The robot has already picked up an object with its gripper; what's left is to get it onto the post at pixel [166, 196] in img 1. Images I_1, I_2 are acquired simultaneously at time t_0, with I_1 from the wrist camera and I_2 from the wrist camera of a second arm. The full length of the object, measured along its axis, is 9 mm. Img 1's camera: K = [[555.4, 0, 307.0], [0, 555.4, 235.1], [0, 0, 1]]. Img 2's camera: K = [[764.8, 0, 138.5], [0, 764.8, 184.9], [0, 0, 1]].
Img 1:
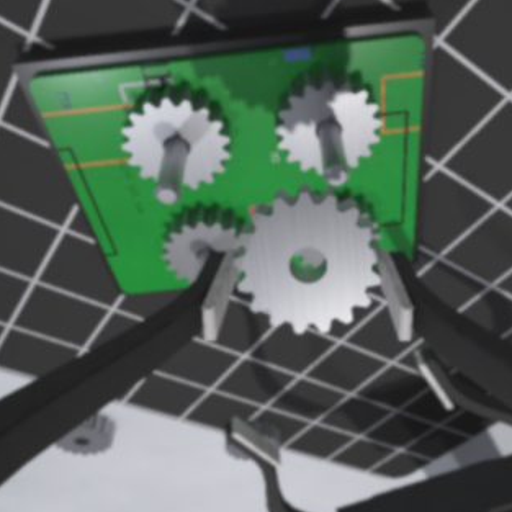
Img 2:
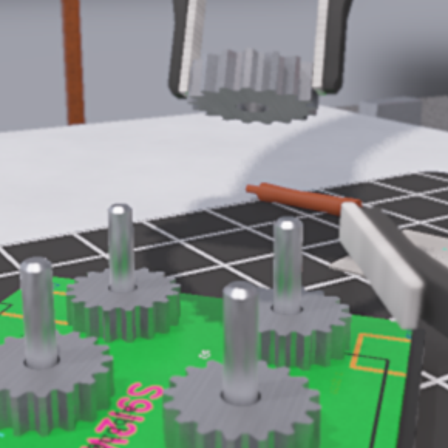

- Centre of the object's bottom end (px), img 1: (308,252)
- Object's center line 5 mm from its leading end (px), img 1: (308,259)
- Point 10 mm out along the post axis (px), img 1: (161,222)
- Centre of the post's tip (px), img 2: (119,205)
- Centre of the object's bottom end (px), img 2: (252,107)
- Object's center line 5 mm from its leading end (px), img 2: (254,86)
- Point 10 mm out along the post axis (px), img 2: (118,167)
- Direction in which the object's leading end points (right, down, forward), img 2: [-0.11, 0.98, -0.17]
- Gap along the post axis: 26 mm
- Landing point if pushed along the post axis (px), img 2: (251,215)
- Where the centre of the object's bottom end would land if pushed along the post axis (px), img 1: (301,180)

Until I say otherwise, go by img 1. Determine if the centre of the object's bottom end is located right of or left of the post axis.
Right

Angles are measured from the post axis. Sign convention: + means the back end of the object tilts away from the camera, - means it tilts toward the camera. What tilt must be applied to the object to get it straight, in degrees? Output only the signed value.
+25

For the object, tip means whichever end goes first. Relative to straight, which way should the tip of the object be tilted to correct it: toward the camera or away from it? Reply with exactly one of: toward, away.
toward

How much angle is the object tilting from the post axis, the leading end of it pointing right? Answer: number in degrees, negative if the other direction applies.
7

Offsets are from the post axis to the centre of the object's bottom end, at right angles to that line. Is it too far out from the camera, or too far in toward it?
Too far in toward the camera, 8 mm.

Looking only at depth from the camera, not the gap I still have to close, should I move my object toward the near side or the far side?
Toward the far side.
